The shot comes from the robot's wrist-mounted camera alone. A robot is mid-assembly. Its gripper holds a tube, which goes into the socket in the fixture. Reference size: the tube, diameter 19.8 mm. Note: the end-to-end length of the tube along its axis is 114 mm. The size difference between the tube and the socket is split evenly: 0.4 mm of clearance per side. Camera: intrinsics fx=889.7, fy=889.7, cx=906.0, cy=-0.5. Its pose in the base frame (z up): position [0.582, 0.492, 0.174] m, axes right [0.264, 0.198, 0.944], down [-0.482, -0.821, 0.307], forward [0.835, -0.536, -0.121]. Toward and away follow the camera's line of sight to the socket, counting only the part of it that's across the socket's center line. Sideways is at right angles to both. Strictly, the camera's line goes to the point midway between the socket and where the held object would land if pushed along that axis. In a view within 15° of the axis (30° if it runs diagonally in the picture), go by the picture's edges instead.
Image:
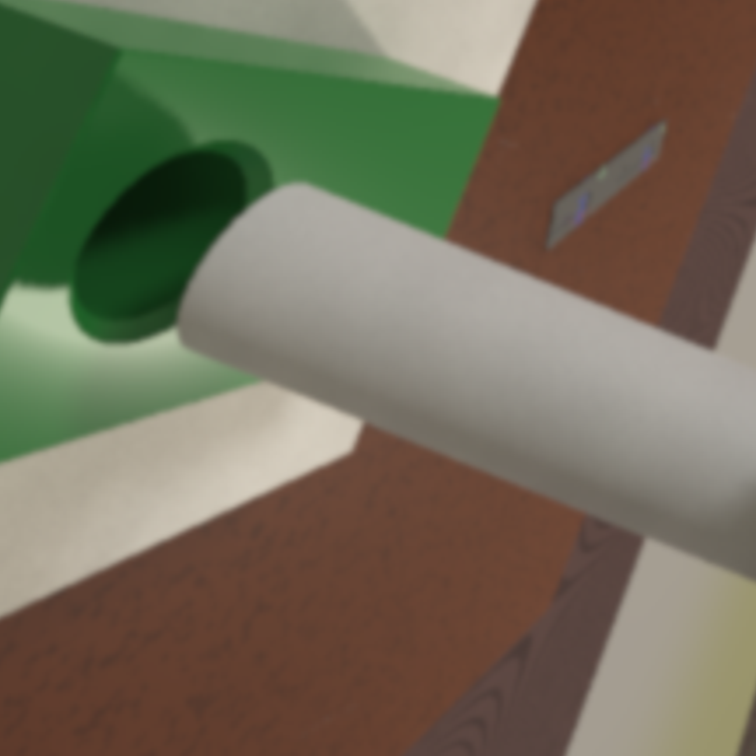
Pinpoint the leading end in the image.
[254, 264]
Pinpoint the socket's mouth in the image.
[182, 239]
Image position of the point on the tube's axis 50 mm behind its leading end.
[658, 431]
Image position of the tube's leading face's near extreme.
[212, 247]
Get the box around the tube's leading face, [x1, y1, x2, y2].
[177, 183, 318, 350]
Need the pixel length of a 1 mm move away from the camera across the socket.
6.0
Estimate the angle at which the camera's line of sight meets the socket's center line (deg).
52.2°
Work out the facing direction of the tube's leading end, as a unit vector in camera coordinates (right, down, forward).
[-0.92, -0.39, -0.02]
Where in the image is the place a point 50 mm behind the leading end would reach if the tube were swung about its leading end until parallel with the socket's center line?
[651, 423]
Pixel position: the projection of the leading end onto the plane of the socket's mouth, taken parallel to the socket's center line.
[174, 232]
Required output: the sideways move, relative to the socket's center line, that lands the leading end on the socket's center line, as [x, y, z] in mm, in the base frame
[0.5, -1.7, 0.0]
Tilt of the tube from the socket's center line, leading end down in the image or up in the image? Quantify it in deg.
up, 0.5°
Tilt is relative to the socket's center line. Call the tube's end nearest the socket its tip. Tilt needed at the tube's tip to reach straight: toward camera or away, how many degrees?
Away, 9.3°
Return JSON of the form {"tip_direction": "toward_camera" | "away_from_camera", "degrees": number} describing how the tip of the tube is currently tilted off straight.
{"tip_direction": "toward_camera", "degrees": 9.3}
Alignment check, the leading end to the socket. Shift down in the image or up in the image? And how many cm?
0.0 cm
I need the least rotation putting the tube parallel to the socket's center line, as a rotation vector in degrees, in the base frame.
[-8, -4, 0]
